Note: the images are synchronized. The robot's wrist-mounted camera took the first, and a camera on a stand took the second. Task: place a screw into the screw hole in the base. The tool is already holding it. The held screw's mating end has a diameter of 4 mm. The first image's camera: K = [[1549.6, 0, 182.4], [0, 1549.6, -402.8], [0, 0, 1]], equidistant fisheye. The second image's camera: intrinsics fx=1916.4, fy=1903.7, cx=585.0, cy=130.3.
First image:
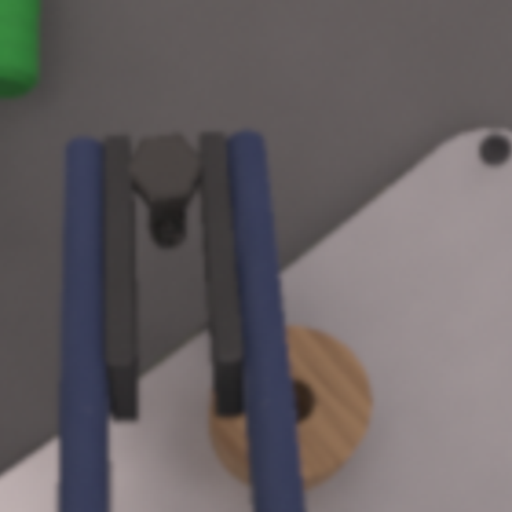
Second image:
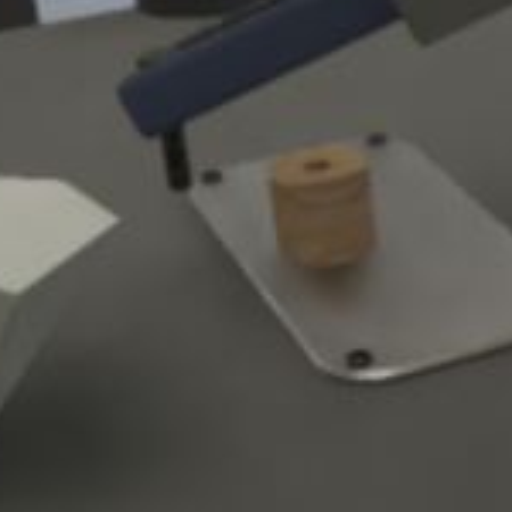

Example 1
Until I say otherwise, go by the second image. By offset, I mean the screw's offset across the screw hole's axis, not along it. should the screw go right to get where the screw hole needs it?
yes
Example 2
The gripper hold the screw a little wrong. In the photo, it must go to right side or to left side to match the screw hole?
Right side
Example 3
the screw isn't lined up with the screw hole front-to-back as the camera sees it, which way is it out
forward, toward the camera
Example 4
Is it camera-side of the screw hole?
Yes.
